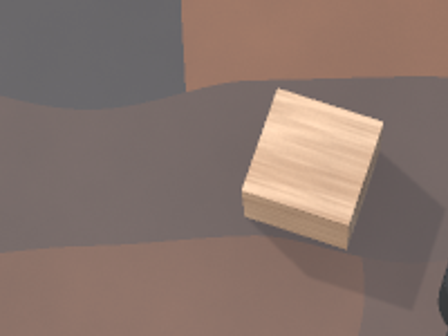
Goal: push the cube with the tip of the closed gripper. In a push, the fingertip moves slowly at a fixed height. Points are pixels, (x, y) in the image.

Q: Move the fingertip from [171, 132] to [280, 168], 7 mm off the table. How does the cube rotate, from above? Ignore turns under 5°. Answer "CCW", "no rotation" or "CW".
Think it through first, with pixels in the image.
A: In the image, it goes mostly right.
The center of mass is at [312, 170]. Projected to the push's height, it's at [312, 177].
The push's line passes through the center of mass.
Pushing right, through the center of mass, slides it with almost no turn.
Answer: no rotation
